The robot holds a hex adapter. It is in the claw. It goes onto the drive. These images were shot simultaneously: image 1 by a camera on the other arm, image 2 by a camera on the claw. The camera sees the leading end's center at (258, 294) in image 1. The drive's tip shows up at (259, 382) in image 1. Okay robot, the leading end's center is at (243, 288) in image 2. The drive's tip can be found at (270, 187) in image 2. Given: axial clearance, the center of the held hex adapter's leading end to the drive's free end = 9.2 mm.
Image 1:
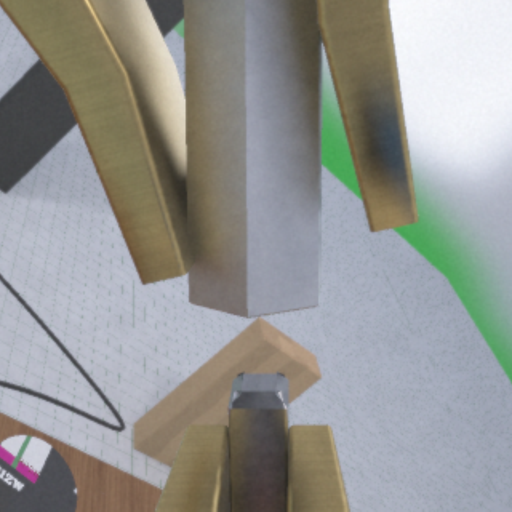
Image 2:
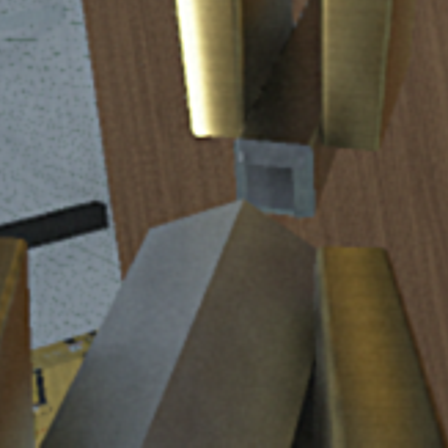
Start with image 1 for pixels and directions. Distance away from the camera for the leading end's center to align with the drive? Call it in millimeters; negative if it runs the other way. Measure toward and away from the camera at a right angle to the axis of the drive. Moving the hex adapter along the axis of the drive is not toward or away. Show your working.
Image 1: leading end at (258, 294), drive at (259, 382)
Image 2: leading end at (243, 288), drive at (270, 187)
Let g be the gap along the axis, d the offset away from image 1's camera, and s the offset to the right in image 1
s ≈ -0.1 mm
In image 1 it looks 9.2 mm out along the axis: 0.88 g + 0.48 d = 9.2
In image 2 it looks 1.1 mm across the axis (right is positive): 0.44 d - 0.9 s = 1.1
Solving: g = 9.2 mm, d = 2.3 mm
=> -2.3

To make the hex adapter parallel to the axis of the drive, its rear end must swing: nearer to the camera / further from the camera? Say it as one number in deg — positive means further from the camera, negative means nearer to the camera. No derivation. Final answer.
-4

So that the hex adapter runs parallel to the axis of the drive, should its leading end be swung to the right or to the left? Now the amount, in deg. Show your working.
Leading end at (258, 294)
30 mm back along its center line: (256, 18)
If it were straight, that would be at (255, 17)
The difference has a component of 1.0 px to the right
At about 9.59 px/mm, that's 1.0 / 9.59 = 0.1 mm
Its rear end leans asin(0.1 / 30) = 0° that way
=> 0 degrees

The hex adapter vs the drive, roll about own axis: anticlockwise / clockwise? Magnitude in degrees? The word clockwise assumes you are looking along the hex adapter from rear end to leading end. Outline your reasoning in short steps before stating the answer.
Across its leading end, its midline runs from (196, 292) to (320, 295)
Matched to the drive, that would run from (196, 294) to (320, 294)
So it's rolled about 4° clockwise
=> 4 degrees clockwise
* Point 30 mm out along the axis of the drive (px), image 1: (256, 109)
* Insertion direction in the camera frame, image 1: [0.00, 0.99, 0.17]
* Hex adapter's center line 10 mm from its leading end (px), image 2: (203, 397)
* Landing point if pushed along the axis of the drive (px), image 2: (274, 215)
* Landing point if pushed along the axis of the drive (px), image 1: (258, 371)

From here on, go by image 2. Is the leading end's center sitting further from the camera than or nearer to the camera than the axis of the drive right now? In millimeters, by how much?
2.2 mm further

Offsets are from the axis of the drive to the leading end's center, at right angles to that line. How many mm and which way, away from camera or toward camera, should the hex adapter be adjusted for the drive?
2.2 mm toward the camera.
